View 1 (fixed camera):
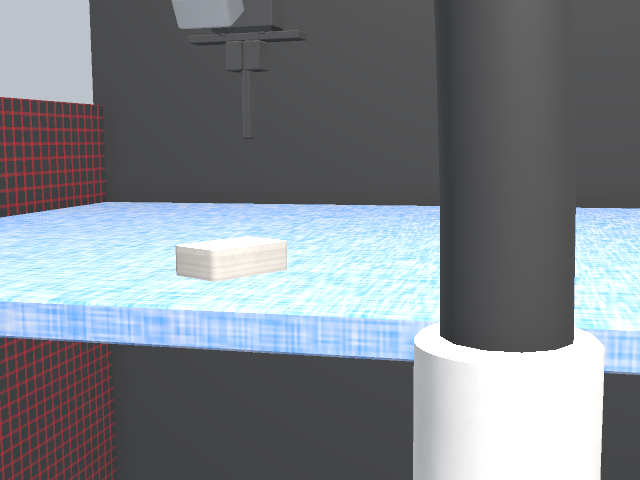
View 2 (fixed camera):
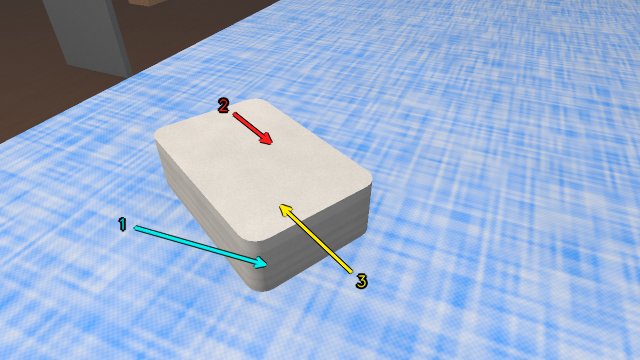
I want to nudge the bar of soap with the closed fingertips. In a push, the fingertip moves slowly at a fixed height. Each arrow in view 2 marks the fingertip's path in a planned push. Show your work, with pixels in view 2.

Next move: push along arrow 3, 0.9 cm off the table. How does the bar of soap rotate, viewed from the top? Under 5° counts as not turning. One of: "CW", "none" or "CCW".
Center of mass: (258, 178)
Path: (350, 271) to (282, 206)
The line of the push goes through the center of mass.
That leaves almost no lever to turn it.
Answer: none
